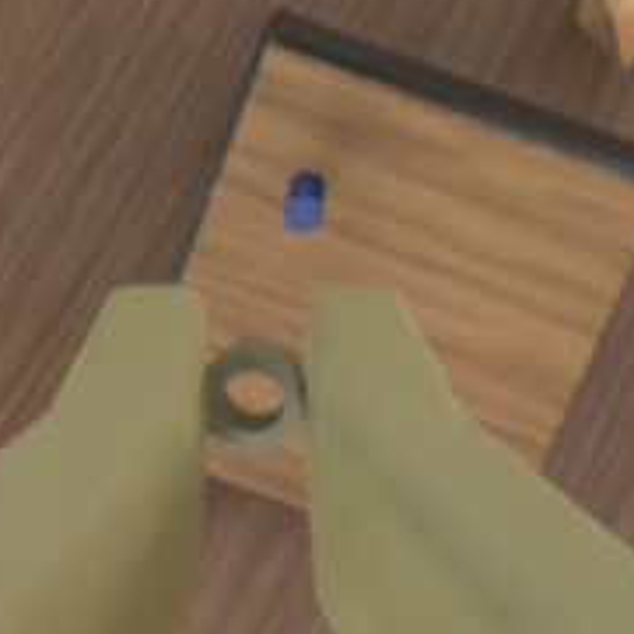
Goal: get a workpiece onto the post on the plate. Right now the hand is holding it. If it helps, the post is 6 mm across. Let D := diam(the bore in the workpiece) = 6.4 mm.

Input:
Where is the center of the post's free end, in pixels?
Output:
(302, 214)

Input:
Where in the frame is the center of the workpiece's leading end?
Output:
(256, 384)

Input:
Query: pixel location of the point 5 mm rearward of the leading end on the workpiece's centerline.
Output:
(251, 402)

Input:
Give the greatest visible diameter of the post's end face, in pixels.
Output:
39

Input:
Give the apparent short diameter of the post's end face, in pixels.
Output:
38

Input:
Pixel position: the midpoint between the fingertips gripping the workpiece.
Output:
(255, 381)

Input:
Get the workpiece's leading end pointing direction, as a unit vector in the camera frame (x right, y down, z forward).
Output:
[0.11, -0.25, 0.96]

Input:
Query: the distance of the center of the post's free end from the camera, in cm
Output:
21.8 cm

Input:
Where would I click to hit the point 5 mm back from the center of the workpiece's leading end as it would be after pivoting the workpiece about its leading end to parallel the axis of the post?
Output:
(252, 402)

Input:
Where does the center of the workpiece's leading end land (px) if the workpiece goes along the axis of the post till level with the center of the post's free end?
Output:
(296, 210)
